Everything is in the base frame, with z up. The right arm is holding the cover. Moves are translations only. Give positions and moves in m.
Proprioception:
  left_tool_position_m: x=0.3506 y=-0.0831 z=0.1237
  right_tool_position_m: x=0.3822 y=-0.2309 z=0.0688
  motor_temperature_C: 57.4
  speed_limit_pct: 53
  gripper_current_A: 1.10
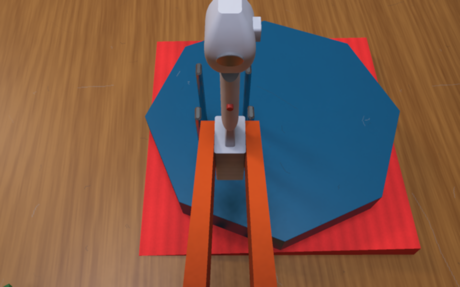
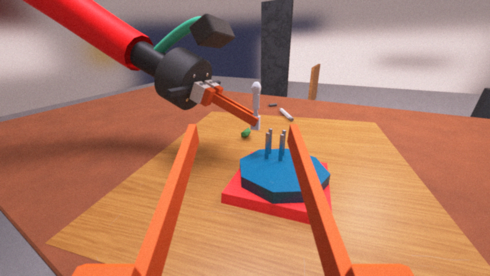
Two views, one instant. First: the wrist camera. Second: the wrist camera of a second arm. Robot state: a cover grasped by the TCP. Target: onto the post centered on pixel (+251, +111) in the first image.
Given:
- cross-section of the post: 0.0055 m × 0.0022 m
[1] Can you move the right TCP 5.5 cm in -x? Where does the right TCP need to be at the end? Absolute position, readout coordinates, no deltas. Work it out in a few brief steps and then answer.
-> Now at x=0.3822 y=-0.2309 z=0.0688
Move by x=-0.0550 y=0.0000 z=0.0000
x: 0.3822 - 0.0550 = 0.3272
y: -0.2309 + 0.0000 = -0.2309
z: 0.0688 + 0.0000 = 0.0688
So: x=0.3272 y=-0.2309 z=0.0688
